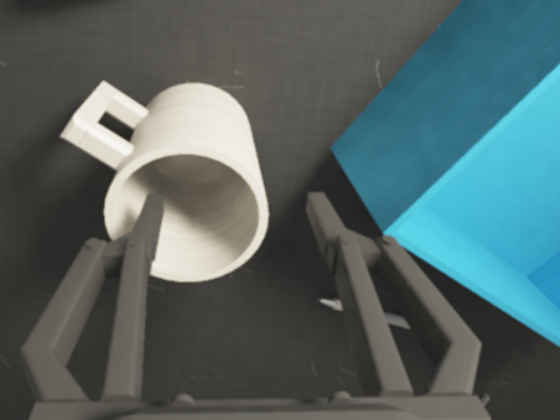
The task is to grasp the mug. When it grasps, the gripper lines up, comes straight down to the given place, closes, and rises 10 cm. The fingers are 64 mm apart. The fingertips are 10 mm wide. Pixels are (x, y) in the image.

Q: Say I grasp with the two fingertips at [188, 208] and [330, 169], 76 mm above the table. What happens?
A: It's held firmly, and lifts cleanly.
